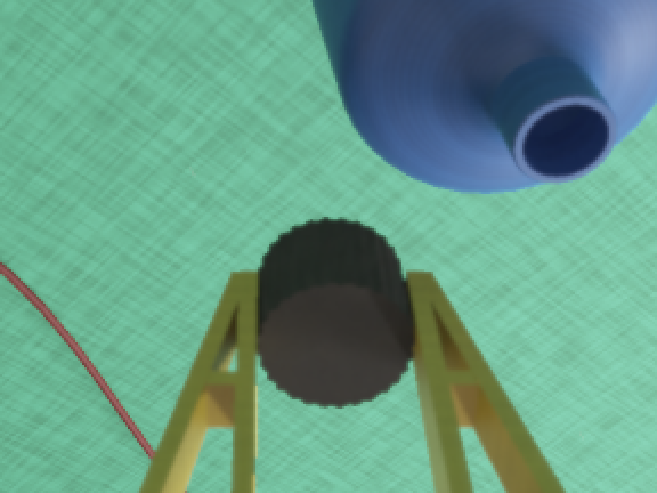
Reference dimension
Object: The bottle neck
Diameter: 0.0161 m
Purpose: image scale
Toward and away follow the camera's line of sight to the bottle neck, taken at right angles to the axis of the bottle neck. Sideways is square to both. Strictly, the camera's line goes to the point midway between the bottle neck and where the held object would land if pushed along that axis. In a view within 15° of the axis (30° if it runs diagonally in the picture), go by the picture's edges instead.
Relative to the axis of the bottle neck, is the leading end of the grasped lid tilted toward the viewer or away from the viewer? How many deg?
8 degrees away
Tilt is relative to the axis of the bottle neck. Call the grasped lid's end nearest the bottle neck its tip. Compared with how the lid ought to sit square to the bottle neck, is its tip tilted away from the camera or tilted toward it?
Away from the camera
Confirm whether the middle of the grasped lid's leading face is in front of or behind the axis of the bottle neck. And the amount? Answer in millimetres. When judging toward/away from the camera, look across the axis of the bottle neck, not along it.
1.0 mm behind
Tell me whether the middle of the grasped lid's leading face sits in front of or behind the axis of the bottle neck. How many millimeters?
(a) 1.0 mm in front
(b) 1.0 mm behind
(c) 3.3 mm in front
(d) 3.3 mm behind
b
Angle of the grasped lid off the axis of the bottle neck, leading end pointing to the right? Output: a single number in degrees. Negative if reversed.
3
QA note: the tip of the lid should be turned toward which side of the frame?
Left
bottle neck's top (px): [565, 141]
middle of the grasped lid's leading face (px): [329, 278]
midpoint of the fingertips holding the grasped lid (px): [331, 289]
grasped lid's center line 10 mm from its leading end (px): [333, 320]
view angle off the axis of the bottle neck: 41 degrees
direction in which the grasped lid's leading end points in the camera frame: [0.00, -0.48, 0.88]
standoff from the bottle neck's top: 9.0 mm
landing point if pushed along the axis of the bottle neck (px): [320, 238]
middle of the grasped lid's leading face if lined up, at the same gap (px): [586, 177]
